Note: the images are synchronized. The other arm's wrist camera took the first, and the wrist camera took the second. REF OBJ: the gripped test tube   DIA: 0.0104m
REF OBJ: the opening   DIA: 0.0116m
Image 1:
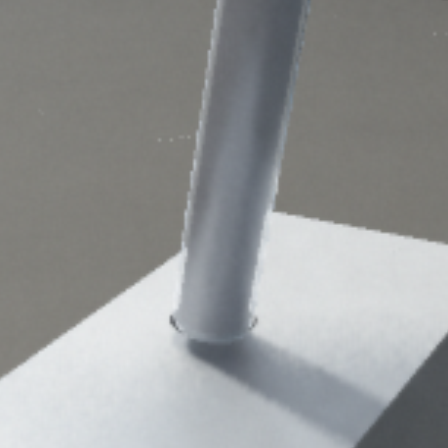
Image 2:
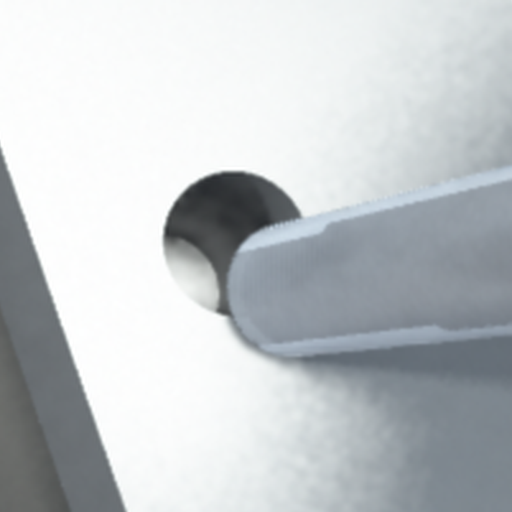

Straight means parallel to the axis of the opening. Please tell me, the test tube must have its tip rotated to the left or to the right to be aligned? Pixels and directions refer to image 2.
To the right.

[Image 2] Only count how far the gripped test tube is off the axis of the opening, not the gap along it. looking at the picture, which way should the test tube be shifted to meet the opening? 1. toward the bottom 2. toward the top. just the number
2

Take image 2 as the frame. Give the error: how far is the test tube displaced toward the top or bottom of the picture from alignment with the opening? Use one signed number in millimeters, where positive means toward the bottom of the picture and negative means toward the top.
+4 mm

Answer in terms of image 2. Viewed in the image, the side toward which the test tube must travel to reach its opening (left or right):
Left

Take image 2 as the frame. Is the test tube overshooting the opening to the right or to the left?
right

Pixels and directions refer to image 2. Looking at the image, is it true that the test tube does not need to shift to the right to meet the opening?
Yes
